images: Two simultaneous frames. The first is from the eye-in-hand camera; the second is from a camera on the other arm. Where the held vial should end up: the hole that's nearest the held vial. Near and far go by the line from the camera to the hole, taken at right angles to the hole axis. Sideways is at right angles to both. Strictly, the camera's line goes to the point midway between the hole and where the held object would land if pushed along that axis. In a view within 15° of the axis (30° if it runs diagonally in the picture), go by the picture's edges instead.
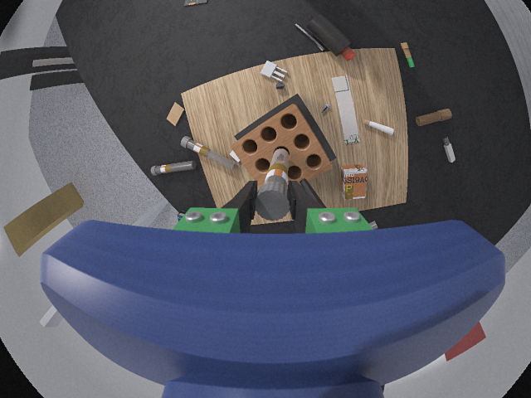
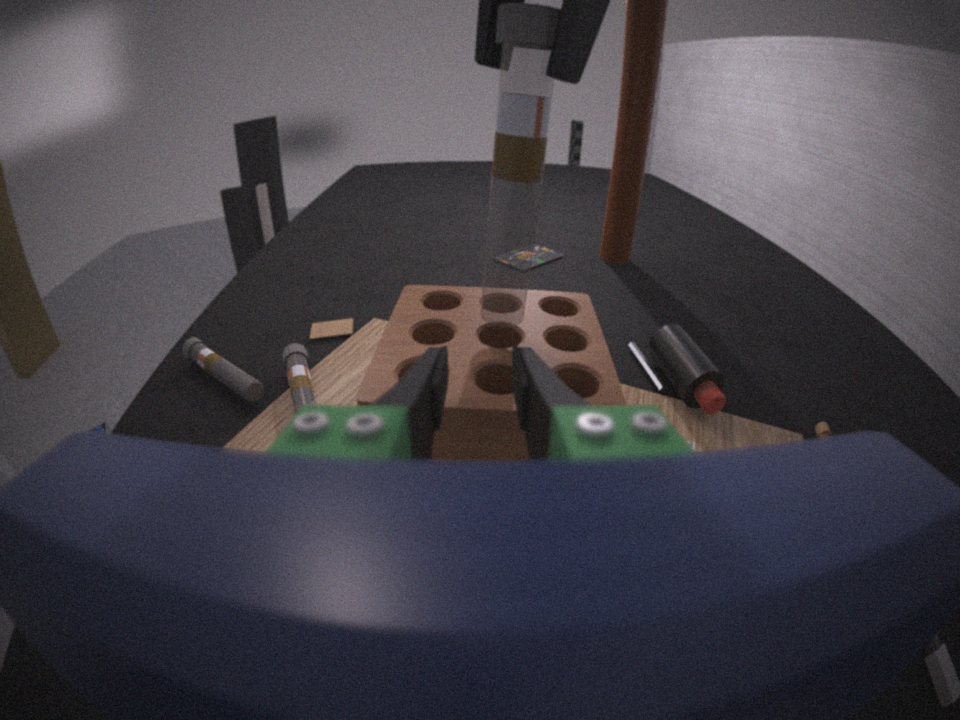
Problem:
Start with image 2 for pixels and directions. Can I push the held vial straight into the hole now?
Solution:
No. Swing the held vial's back end 2.6 degrees to the left, pivoting on its leading end. Then push it straight in.
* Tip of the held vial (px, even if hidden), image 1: [281, 155]
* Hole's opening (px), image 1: [281, 154]
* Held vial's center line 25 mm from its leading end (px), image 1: [280, 161]
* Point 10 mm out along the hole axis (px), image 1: [280, 156]
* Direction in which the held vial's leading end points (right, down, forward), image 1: [0.09, -0.41, 0.91]
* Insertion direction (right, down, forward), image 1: [0.14, -0.40, 0.90]
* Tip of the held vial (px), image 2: [501, 317]
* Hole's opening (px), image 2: [500, 334]
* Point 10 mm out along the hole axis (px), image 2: [501, 313]
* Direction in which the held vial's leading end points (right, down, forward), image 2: [-0.07, 0.79, 0.61]
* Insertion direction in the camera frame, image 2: [-0.02, 0.81, 0.59]
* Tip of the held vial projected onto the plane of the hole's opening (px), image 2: [500, 334]
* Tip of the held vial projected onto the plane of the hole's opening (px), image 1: [281, 154]
